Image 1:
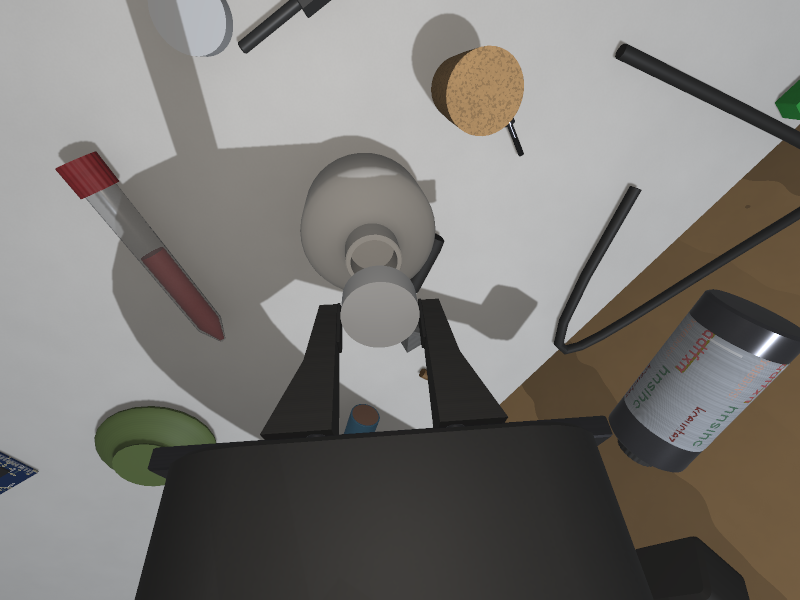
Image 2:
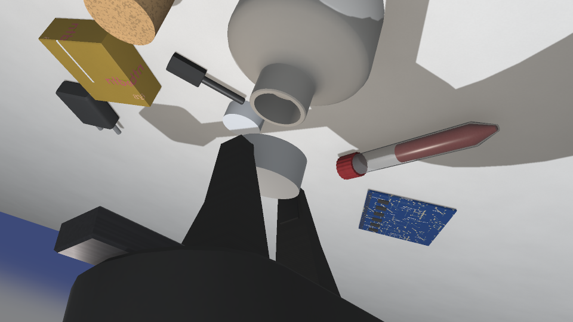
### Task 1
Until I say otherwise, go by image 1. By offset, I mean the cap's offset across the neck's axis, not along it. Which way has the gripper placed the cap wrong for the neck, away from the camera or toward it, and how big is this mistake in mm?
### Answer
Away from the camera, 4.8 mm.
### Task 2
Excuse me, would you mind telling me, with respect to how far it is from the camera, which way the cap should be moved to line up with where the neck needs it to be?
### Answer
Nearer the camera
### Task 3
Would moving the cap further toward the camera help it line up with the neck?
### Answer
Yes
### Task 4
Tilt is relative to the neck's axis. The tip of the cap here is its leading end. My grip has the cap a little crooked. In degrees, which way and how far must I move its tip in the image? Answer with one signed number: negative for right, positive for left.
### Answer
4°
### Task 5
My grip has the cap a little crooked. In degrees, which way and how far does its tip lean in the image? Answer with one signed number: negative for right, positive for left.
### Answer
-4°
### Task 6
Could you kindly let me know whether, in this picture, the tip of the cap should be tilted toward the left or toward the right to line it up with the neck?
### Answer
The tip should be tilted toward the left.
